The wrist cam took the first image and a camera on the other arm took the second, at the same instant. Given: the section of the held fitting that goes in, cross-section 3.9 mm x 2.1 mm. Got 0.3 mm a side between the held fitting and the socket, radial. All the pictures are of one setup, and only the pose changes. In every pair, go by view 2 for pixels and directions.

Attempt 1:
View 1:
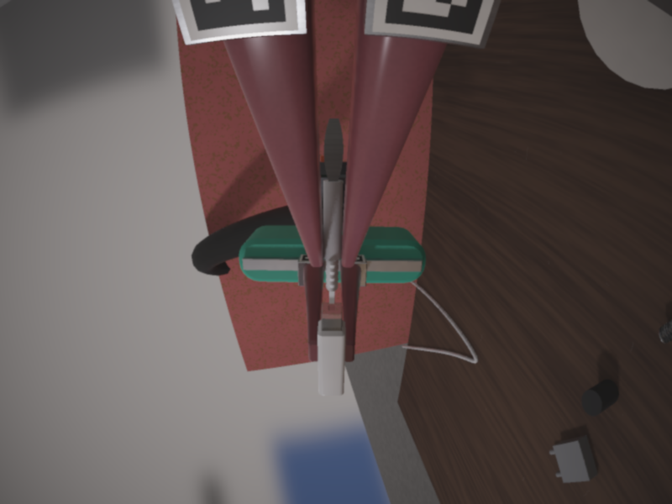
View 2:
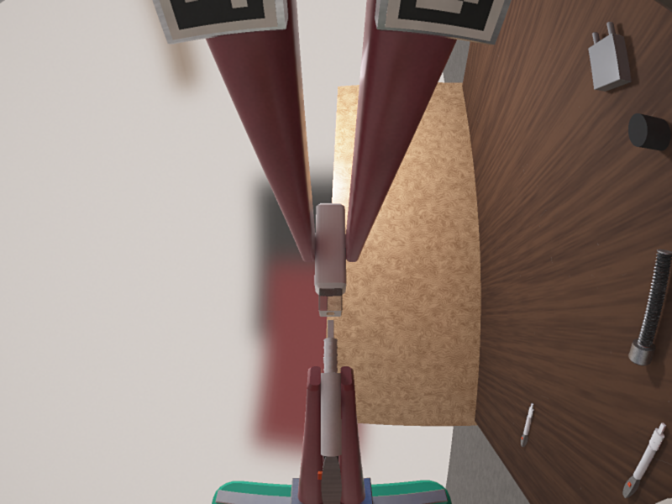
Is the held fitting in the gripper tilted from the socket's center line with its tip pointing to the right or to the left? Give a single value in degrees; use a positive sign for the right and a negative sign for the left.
0
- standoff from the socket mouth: 2.6 mm

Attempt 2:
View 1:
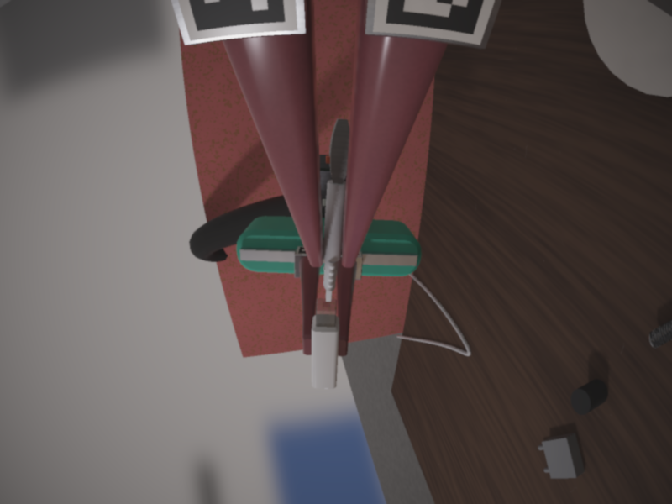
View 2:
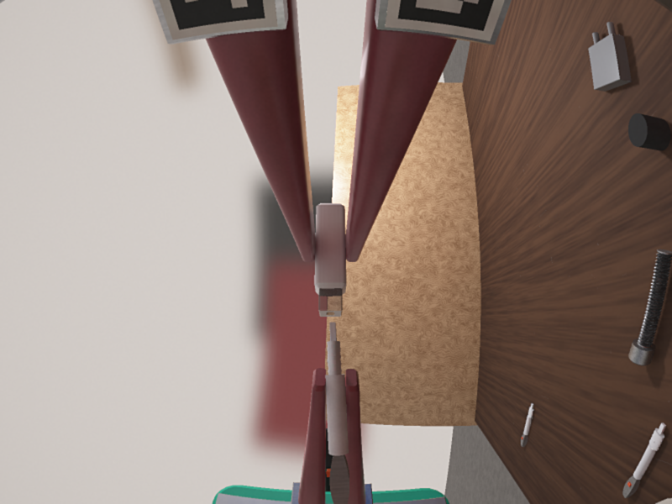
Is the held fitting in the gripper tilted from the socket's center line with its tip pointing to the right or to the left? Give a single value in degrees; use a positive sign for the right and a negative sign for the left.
-2
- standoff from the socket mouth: 3.0 mm

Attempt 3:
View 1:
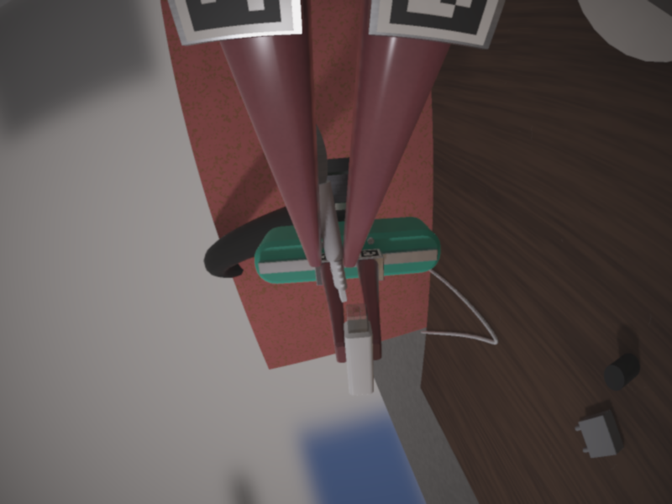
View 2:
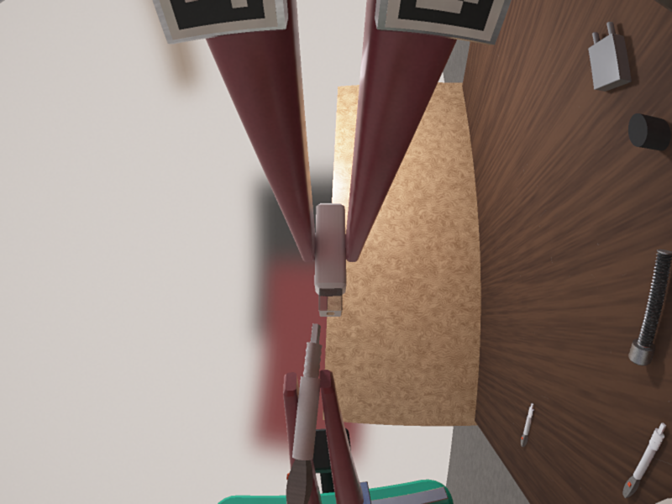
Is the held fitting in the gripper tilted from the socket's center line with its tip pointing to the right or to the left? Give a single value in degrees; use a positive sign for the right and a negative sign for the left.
+6
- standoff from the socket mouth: 4.2 mm

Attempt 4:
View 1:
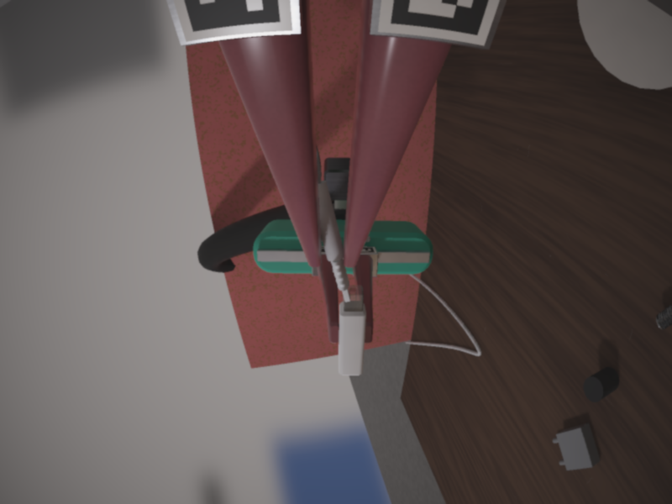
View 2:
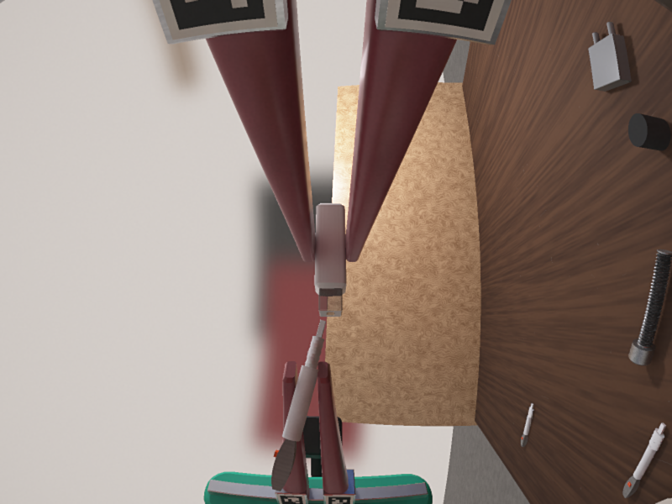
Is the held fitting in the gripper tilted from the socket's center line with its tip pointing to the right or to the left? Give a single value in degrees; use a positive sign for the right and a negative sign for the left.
+15
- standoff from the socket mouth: 0.5 mm

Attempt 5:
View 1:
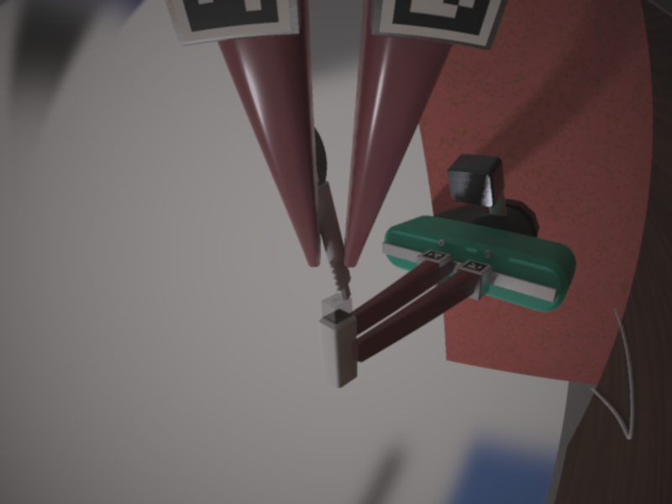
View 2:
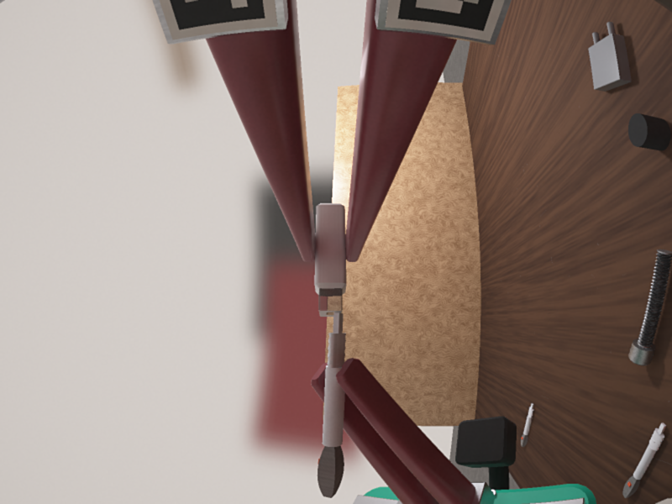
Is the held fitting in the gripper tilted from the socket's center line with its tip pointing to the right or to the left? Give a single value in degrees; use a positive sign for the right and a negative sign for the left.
+3
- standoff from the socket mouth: 0.5 mm
